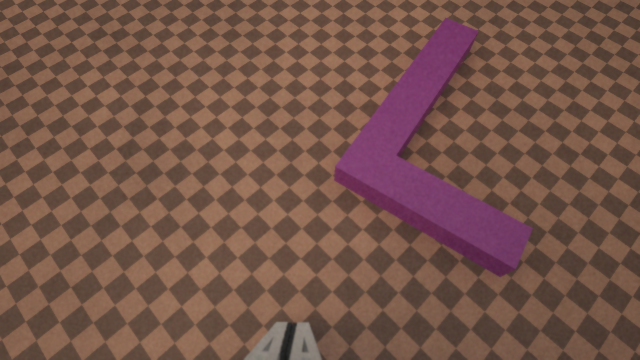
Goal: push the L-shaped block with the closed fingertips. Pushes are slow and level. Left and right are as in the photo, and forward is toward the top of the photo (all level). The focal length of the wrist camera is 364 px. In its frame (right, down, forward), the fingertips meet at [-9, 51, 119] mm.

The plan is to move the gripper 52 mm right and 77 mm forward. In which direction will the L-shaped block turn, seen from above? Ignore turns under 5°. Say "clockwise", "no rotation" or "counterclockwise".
no rotation

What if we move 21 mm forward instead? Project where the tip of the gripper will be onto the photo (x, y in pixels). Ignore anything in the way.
[294, 269]

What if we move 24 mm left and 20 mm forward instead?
[227, 273]
